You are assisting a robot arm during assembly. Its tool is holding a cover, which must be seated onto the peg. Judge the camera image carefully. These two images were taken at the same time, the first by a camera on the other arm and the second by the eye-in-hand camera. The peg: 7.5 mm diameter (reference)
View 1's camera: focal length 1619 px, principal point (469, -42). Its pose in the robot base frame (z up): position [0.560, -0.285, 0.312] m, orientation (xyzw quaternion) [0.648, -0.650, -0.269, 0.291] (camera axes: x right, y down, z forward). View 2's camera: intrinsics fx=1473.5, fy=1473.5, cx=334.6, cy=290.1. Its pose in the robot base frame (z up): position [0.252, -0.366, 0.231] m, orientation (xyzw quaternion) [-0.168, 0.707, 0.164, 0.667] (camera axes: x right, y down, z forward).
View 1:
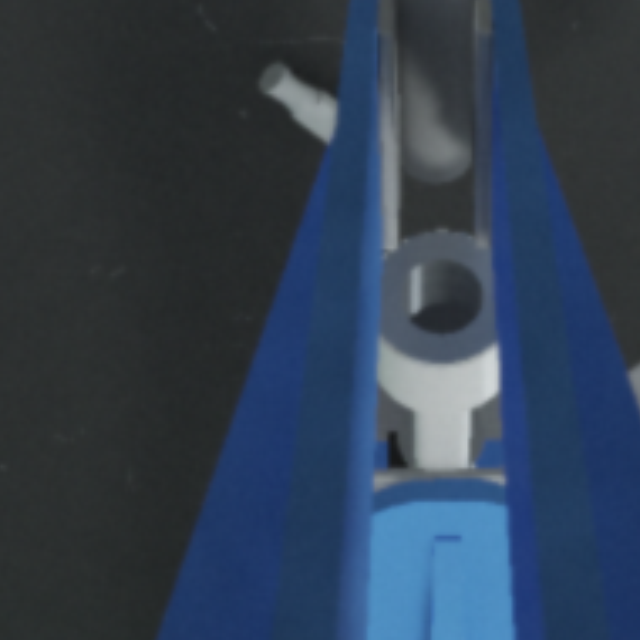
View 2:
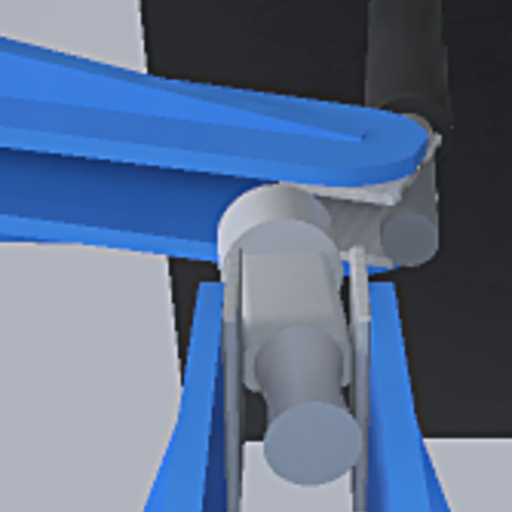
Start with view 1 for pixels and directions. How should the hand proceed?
Swing the cover's back end 8.7° toward the viewer, pivoting on its leading end. Move the cover 17.1 mm away from the viewer. Then push it straight on.
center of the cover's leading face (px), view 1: (441, 296)
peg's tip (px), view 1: (436, 155)
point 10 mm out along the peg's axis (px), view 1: (436, 216)
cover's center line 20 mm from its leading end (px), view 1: (441, 385)
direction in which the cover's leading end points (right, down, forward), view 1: [0.02, -0.64, -0.77]
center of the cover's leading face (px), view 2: (275, 237)
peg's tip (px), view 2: (409, 239)
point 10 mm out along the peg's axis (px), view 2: (410, 274)
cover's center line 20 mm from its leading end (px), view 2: (288, 310)
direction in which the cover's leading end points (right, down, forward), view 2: [-0.11, -0.46, 0.88]
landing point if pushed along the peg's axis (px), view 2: (276, 233)
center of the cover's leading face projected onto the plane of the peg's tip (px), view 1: (441, 288)

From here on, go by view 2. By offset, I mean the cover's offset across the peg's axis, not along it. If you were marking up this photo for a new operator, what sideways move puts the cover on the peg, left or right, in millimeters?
Right, 17.1 mm

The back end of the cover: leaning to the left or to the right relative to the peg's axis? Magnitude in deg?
right, 8.7°
